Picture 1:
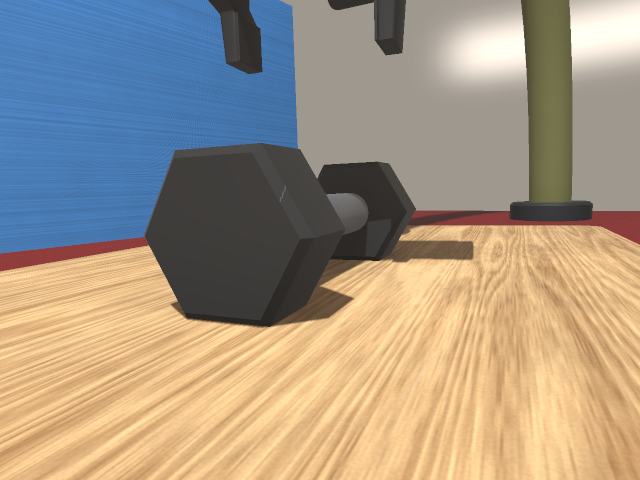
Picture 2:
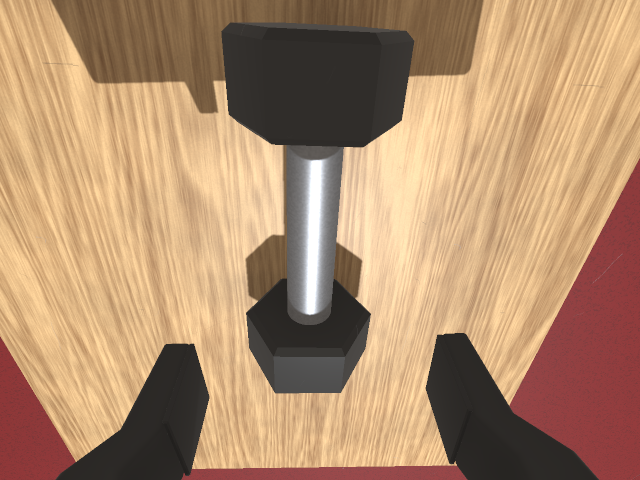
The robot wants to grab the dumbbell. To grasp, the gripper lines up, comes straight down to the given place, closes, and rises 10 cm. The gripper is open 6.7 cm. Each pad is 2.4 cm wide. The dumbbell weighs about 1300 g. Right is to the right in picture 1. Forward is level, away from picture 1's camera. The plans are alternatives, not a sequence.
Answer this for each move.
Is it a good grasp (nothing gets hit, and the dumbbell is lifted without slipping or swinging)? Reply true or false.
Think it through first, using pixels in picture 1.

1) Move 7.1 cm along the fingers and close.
Open fingertips: [258, 204] and [382, 202]
Their height above the table: 3.8 cm
Way in: clear.
The fingers overlap it by 0.4 cm from their tips.
They meet a corner or a slope.
That's too steep for friction to hold.
Answer: false

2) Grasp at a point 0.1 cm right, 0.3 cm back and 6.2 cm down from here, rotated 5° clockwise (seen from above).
Open fingertips: [261, 186] and [383, 182]
Their height above the table: 4.7 cm
Way in: clear.
Between the pads: nothing. They close 0.5 cm short of it.
Answer: false

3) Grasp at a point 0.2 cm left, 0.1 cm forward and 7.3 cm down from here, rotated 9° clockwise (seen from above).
Open fingertips: [260, 207] and [376, 206]
Their height above the table: 3.6 cm
Way in: clear.
The fingers overlap it by 0.6 cm from their tips.
They meet a corner or a slope.
That's too steep for friction to hold.
Answer: false

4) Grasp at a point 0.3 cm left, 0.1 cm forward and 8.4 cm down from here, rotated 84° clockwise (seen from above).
Open fingertips: [292, 235] and [327, 223]
Their height above the table: 2.5 cm
Way in: a finger hits the dumbbell at [284, 197].
Answer: false

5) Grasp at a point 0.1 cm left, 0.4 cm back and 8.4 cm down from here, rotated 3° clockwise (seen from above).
Open fingertips: [259, 229] and [381, 229]
Their height above the table: 2.5 cm
Way in: clear.
The fingers overlap it by 1.7 cm from their tips.
Width at the pads: 2.3 cm
Once gripped, the pads press on it head-on.
Weight: about 1300 g
Center of mass: [317, 218], 0.4 cm horizontally from the middle of where it's gripped
The pads can hold that.
Answer: true
